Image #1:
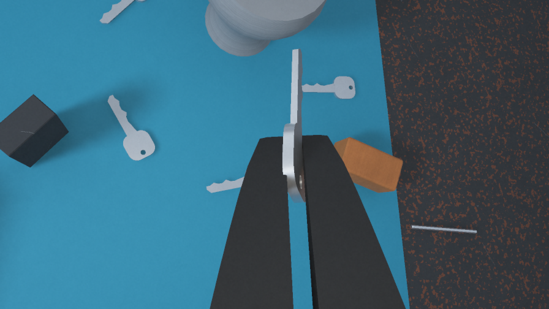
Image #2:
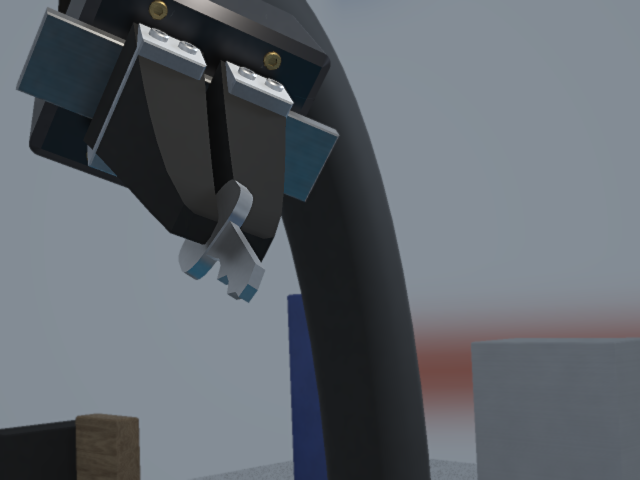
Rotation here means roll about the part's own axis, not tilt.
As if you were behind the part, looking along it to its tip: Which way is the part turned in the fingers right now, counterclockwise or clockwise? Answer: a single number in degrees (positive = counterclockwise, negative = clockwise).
12
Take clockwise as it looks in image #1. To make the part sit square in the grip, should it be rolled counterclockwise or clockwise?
clockwise
